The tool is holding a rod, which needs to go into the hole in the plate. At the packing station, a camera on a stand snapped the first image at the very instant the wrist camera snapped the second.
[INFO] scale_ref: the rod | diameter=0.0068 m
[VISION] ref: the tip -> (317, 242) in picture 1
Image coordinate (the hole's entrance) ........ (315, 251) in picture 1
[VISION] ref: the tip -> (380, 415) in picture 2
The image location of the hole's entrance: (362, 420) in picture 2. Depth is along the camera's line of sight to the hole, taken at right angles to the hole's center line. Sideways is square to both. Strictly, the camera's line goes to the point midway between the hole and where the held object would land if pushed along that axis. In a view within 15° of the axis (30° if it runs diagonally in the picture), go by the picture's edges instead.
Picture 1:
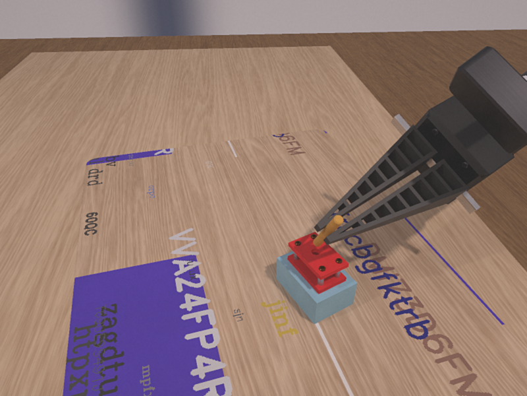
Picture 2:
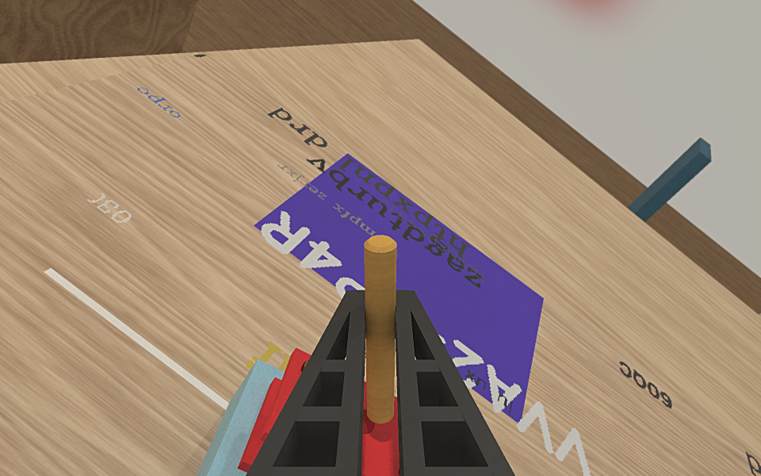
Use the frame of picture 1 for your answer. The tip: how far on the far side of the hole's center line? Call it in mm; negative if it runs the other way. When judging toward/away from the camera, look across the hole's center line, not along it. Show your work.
Picture 1: tip at (317, 242), hole at (315, 251)
Picture 2: tip at (380, 415), hole at (362, 420)
Let g be the gap along the axis, d the offset away from picture 1's camera, and s the offset to the right in picture 1
s ≈ 0.2 mm
In picture 1 it looks 6.9 mm out along the axis: 0.73 g + 0.68 d = 6.9
In picture 2 it looks 2.3 mm across the axis (right is positive): 0.97 d - 0.25 s = 2.3
Solving: g = 7.2 mm, d = 2.4 mm
Answer: 2.4
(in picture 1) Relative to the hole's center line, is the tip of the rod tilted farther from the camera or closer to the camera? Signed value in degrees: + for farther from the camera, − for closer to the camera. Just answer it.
27
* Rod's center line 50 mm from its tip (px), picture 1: (338, 219)
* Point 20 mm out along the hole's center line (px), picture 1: (318, 232)
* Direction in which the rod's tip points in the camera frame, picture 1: [-0.18, 0.42, 0.89]
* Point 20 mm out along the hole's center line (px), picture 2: (401, 379)
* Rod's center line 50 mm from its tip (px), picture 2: (380, 241)
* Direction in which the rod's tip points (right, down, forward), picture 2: [0.00, 0.87, 0.49]
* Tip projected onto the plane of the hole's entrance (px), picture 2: (367, 429)
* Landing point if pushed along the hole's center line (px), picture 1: (316, 249)
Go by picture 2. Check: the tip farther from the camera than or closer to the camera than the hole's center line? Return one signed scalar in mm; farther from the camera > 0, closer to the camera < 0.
-0.8
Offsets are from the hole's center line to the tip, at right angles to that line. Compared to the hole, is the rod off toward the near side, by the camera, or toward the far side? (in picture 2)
Toward the near side, 0.8 mm.
